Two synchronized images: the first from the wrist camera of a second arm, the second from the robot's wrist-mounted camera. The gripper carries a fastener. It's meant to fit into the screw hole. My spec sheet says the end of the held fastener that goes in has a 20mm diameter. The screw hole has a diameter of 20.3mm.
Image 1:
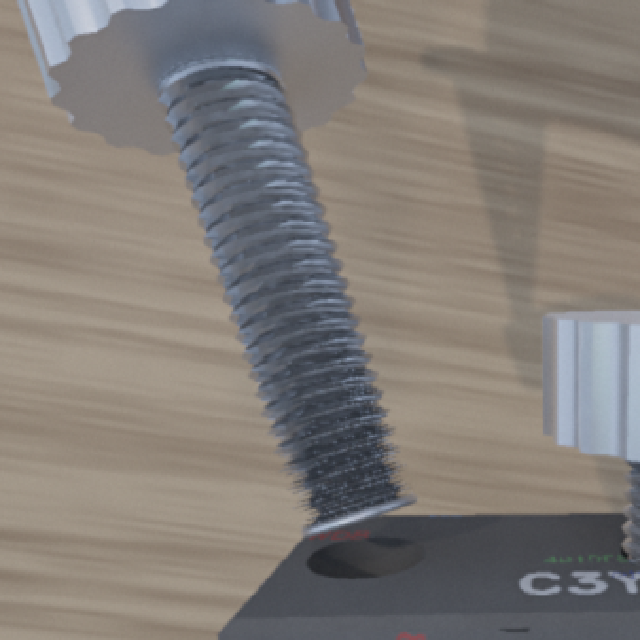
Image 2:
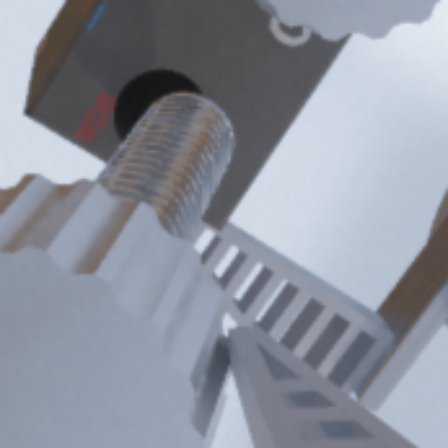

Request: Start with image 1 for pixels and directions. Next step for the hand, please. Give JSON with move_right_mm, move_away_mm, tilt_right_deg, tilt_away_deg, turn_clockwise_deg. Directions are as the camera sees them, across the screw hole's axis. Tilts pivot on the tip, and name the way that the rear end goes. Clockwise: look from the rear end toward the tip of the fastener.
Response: {"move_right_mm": 0.5, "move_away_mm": 5.4, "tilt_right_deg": 14, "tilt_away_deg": -16, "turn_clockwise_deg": 0}

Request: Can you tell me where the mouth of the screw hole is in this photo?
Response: [367, 556]

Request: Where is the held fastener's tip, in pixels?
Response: [362, 519]

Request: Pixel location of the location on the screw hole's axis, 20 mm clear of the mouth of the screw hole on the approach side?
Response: [360, 445]

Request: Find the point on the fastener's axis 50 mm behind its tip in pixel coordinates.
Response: [267, 229]

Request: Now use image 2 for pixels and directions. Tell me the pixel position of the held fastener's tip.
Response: [188, 135]

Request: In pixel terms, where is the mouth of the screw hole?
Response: [160, 115]

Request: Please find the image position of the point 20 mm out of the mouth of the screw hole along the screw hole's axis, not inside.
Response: [169, 139]

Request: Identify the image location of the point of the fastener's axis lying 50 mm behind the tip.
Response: [117, 249]

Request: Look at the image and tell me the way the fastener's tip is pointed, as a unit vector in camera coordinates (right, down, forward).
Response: [0.30, -0.32, 0.90]

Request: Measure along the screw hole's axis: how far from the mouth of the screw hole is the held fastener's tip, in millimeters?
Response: 8.5 mm

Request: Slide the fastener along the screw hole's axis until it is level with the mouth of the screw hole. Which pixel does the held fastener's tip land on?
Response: [183, 125]

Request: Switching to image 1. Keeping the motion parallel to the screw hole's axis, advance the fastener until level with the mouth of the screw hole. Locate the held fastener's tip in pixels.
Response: [365, 568]
